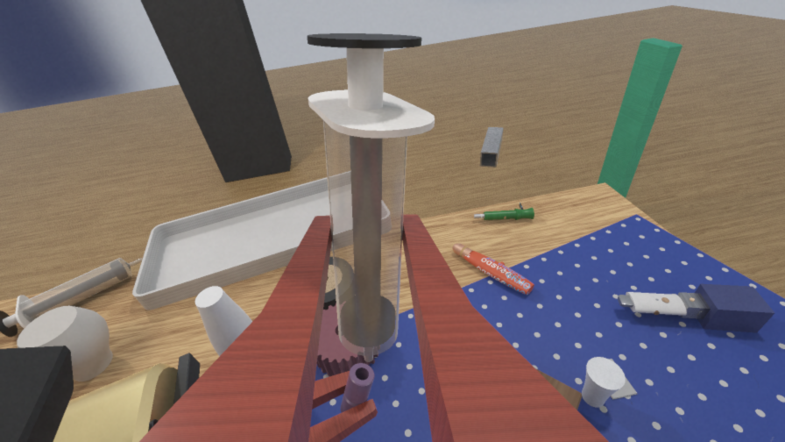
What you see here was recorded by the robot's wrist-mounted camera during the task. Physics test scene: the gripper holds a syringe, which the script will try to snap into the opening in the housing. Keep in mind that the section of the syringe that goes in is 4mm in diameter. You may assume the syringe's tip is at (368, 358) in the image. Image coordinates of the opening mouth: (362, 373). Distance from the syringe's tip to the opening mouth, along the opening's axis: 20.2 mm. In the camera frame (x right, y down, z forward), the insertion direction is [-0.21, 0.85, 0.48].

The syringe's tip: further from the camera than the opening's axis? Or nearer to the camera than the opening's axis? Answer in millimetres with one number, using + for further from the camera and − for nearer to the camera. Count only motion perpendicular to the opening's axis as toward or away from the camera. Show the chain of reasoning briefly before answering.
Tip at (368, 358), opening at (362, 373)
Gap along the axis ≈ 20.2 mm
Pushed straight in, it lands at (359, 390)
Its miss has a component of 17.3 px nearer to the camera
Scale that way ≈ 2.21 px/mm
Offset = 17.3 / 2.21 = 7.8 mm
Answer: -7.8
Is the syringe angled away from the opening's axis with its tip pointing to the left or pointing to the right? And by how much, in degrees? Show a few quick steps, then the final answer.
Tip at (368, 358)
50 mm back along its center line: (367, 249)
If it were straight, that would be at (399, 251)
The difference has a component of 31.7 px to the left
At about 3.29 px/mm, that's 31.7 / 3.29 = 9.6 mm
Its tail end leans asin(9.6 / 50) = 11° that way, so its tip points to the right
Answer: right, 11°
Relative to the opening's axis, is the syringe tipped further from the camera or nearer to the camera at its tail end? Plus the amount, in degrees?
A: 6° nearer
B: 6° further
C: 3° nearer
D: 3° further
C
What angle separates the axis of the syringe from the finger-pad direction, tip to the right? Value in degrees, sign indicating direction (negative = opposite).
0
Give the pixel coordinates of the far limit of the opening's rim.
(363, 367)
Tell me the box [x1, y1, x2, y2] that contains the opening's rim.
[355, 367, 368, 380]
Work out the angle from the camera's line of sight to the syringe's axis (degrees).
38°
